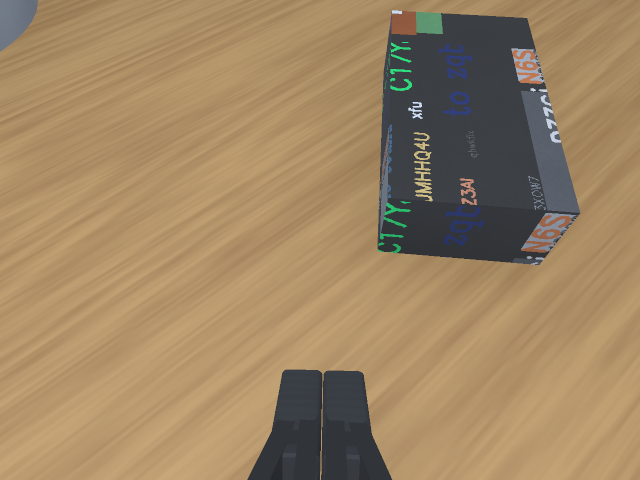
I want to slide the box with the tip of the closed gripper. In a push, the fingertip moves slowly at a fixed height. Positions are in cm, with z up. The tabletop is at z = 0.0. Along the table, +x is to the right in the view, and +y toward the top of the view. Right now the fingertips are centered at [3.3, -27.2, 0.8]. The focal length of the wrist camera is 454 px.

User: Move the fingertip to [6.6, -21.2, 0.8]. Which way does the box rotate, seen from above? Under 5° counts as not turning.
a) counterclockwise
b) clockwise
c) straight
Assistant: c

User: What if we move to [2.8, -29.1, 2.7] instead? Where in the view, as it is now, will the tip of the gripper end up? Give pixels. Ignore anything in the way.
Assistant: [293, 460]
